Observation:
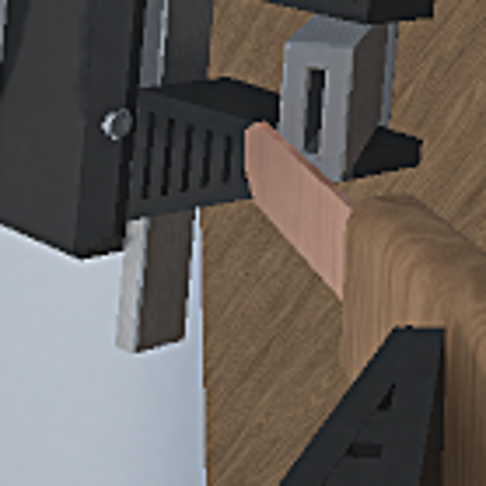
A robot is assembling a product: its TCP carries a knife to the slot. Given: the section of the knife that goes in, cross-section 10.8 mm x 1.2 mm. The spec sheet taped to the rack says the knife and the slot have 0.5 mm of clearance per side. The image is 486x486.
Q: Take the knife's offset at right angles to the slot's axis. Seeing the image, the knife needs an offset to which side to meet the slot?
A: The right

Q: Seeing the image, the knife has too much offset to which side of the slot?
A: The left

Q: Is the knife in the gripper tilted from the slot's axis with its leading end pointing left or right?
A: Left

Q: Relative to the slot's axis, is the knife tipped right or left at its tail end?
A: Right

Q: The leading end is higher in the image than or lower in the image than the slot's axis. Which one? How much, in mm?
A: Lower, 4 mm
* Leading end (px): (247, 148)
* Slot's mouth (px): (313, 112)
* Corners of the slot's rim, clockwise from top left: (309, 70), (325, 71), (317, 154), (302, 153)
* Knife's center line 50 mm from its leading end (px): (343, 245)
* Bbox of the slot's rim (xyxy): [302, 70, 325, 154]
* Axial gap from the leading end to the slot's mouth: 3 mm
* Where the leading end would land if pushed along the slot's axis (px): (251, 143)
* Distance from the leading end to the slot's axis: 10 mm
